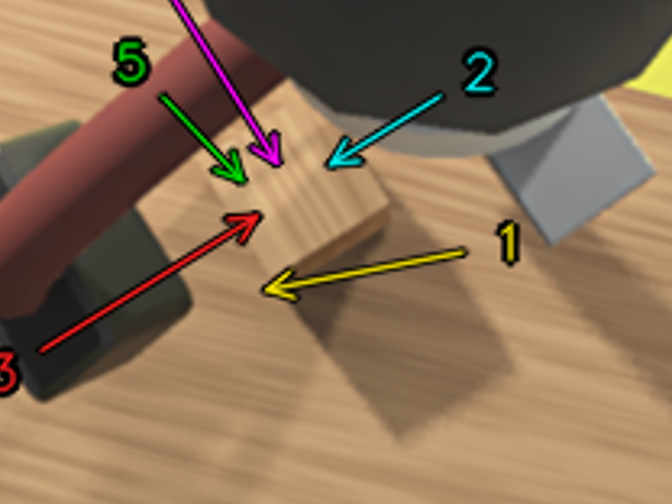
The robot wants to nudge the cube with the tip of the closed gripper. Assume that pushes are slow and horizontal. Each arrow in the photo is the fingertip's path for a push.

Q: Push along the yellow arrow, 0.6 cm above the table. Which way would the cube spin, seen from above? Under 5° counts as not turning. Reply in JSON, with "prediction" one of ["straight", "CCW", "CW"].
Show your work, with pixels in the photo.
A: The push goes from [462, 252] to [267, 289].
In the photo, it goes mostly left.
The center of mass is at [296, 192]. Projected to the push's height, it's at [298, 198].
The push's line passes below the center of mass.
Pushing left, below the center of mass, turns it clockwise.
Answer: {"prediction": "CW"}
